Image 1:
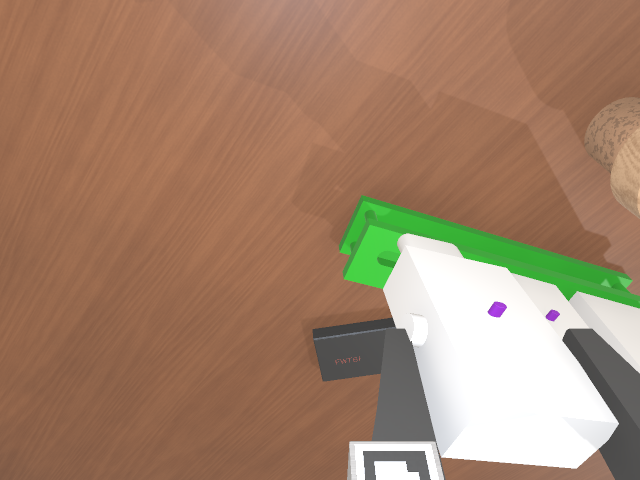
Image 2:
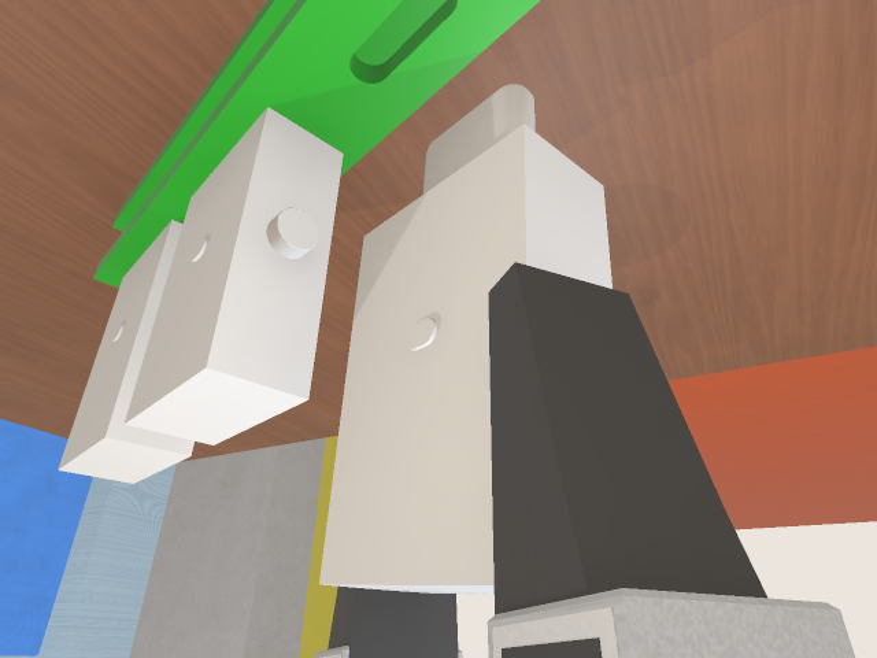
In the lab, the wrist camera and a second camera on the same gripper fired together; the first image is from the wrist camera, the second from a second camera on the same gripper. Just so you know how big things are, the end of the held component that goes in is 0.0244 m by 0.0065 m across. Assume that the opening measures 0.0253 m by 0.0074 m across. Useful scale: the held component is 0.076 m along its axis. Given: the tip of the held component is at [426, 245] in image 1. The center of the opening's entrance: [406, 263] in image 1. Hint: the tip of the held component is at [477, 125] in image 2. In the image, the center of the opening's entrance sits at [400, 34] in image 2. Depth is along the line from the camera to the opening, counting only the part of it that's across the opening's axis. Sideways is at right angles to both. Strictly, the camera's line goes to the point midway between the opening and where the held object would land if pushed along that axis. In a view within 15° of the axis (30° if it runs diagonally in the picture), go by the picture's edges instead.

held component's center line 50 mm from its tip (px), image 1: [484, 350]
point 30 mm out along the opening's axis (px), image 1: [424, 314]
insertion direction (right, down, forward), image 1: [-0.05, -0.55, 0.83]
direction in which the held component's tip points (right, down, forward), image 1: [-0.11, -0.55, 0.83]
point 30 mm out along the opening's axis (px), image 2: [389, 162]
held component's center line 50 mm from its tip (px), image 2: [468, 389]
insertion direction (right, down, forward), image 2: [0.02, -0.88, 0.48]
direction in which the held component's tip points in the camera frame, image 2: [0.05, -0.90, 0.44]
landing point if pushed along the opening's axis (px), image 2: [476, 83]
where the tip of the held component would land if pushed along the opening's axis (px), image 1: [419, 229]

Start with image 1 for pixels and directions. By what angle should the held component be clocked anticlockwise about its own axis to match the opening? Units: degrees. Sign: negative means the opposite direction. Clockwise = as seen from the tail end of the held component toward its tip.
-1

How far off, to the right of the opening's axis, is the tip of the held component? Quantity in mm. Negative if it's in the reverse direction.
9.9

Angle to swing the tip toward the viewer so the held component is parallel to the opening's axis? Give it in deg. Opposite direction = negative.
-2

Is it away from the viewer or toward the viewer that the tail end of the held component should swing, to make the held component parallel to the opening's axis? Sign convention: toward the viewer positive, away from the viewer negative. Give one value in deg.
2

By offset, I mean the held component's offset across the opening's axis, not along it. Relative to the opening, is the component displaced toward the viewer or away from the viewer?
Toward the viewer

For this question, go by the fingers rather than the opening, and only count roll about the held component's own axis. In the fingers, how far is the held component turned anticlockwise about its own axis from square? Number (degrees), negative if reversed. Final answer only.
-18
